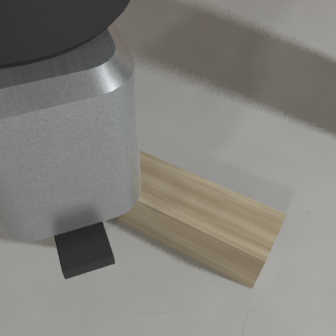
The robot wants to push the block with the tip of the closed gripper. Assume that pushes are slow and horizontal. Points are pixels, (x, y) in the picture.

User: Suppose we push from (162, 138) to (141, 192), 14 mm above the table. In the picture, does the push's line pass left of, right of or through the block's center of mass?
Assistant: Left of it

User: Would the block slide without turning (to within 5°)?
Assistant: No
